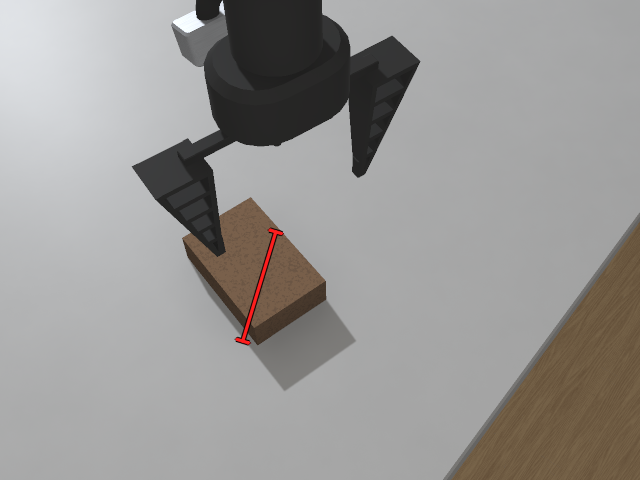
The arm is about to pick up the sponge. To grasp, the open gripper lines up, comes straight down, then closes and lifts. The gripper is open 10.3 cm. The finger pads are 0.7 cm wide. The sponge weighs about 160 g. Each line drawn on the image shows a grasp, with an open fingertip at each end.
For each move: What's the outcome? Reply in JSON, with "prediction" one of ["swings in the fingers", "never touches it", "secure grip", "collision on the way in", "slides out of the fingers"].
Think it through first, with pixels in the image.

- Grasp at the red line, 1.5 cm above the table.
Open fingertips: (242, 341) and (275, 231)
Way in: a finger hits the sponge at (271, 220).
Answer: {"prediction": "collision on the way in"}
